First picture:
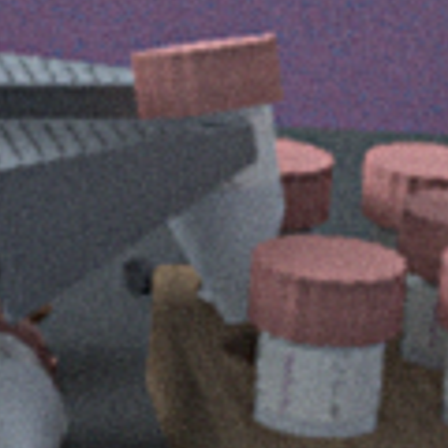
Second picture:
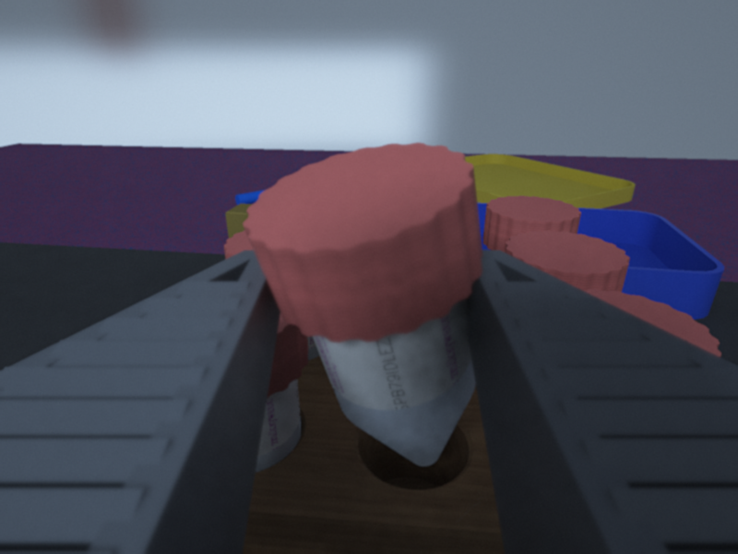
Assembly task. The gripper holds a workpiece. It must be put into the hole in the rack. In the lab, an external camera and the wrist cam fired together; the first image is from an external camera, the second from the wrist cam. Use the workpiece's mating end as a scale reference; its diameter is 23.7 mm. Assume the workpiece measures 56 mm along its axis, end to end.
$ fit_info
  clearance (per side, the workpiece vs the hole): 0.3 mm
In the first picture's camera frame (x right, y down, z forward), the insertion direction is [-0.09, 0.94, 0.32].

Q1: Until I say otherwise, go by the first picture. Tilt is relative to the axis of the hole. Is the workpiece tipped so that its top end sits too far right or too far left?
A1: left
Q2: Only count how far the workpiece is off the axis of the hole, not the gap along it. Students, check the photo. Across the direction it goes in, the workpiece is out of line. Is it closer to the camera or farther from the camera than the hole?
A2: Closer
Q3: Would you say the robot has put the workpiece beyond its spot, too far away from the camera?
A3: No
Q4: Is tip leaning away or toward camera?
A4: toward
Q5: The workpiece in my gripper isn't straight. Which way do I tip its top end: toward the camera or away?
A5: Toward the camera.
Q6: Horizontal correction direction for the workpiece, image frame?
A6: right
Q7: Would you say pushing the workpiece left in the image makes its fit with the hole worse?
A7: Yes
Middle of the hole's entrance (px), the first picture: (283, 348)
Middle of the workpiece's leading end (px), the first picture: (240, 319)
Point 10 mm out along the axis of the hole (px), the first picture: (286, 302)
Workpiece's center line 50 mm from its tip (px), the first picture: (207, 76)
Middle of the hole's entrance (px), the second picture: (413, 440)
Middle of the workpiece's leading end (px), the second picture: (424, 452)
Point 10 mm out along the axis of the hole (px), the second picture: (415, 404)
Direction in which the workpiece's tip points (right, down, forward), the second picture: [0.22, 0.81, 0.55]
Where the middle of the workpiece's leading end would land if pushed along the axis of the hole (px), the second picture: (423, 477)
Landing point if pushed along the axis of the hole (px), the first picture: (237, 351)
